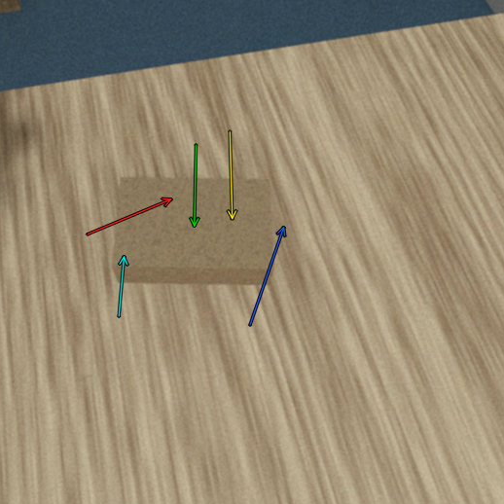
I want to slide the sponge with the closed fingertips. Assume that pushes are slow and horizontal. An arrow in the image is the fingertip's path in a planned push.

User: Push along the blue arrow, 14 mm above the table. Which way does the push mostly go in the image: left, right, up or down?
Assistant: up

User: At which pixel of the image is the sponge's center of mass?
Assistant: (194, 230)

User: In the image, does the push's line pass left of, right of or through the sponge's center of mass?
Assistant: Right of it

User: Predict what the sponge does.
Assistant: It slides, and turns counterclockwise by about 30° (seen from above).
